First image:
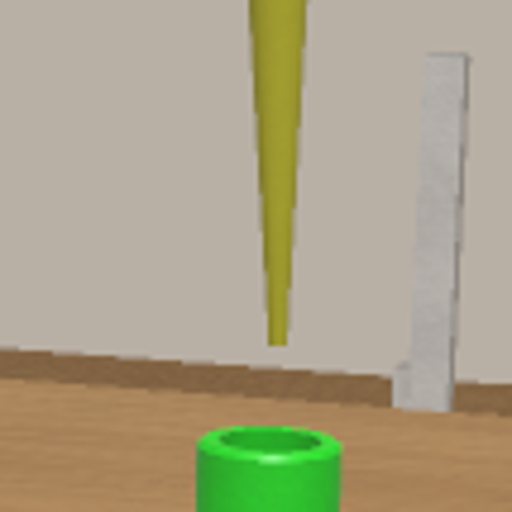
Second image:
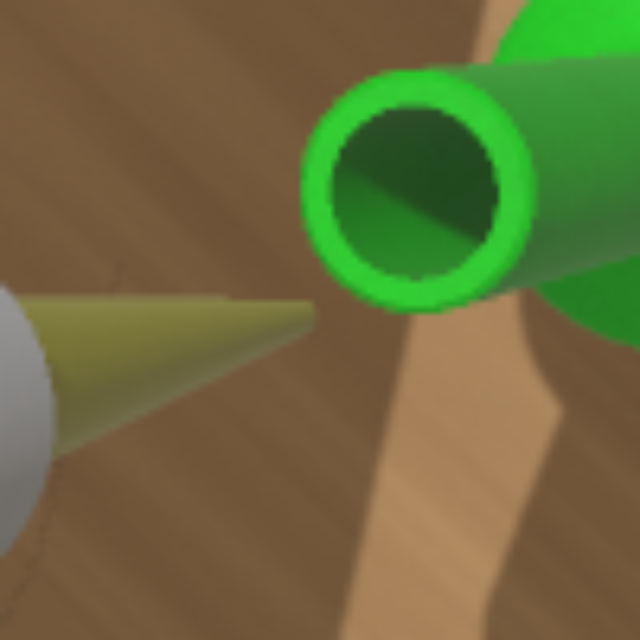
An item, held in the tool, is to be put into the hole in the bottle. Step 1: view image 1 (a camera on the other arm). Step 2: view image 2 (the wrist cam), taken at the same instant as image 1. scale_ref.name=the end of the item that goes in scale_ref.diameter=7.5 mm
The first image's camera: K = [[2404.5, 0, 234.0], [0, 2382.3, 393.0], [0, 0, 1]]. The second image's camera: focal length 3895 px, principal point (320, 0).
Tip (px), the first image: (278, 344)
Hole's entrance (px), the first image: (270, 440)
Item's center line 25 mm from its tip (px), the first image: (277, 33)
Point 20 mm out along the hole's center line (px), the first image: (279, 187)
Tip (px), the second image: (300, 316)
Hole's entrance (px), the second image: (413, 192)
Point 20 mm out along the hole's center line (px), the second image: (280, 217)
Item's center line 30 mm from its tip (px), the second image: (100, 363)
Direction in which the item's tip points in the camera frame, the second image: [0.25, 0.02, 0.97]
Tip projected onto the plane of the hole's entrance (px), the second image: (343, 305)
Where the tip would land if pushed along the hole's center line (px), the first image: (275, 424)
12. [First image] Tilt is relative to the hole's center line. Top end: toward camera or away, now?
toward
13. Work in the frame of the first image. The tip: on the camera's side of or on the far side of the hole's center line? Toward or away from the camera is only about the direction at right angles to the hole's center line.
Far side
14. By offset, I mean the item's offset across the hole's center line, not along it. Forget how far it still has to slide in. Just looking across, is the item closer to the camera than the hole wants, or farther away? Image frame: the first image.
farther away
